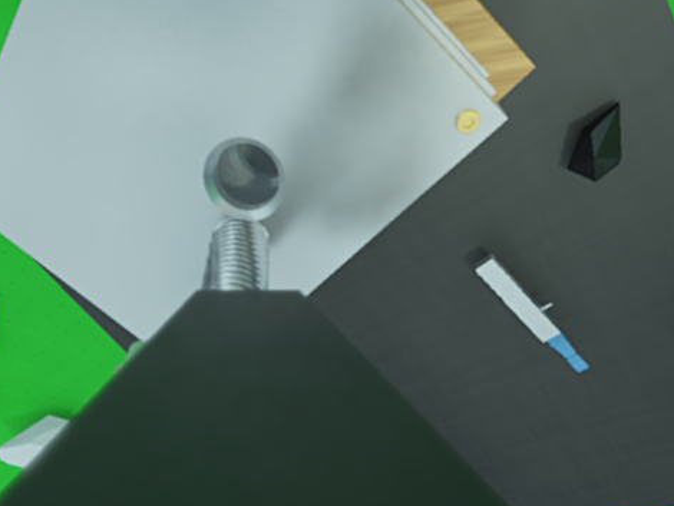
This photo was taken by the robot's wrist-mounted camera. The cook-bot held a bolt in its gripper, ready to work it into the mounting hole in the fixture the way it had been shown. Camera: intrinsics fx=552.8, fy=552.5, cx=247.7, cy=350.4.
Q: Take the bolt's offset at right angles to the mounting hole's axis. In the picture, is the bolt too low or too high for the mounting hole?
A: It's too low in the picture.
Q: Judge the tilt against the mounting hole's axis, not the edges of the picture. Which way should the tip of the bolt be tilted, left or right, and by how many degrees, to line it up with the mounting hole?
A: Right, 11.6 degrees
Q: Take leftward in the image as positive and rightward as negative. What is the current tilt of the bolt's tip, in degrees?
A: 11.6°
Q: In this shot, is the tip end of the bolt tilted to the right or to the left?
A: It's tilted to the left.
